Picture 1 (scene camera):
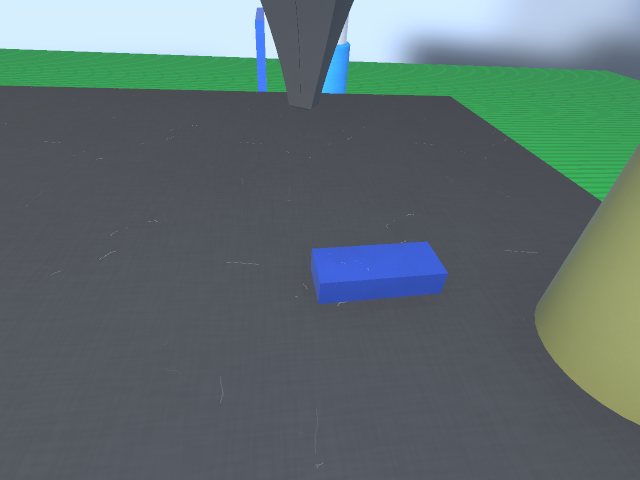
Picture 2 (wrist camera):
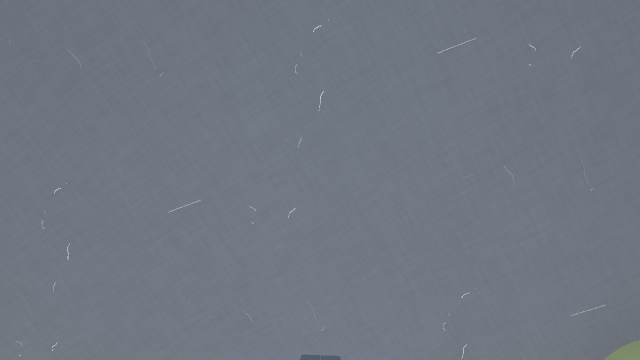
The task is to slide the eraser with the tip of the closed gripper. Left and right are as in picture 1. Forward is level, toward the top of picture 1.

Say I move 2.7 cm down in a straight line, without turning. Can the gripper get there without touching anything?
Yes
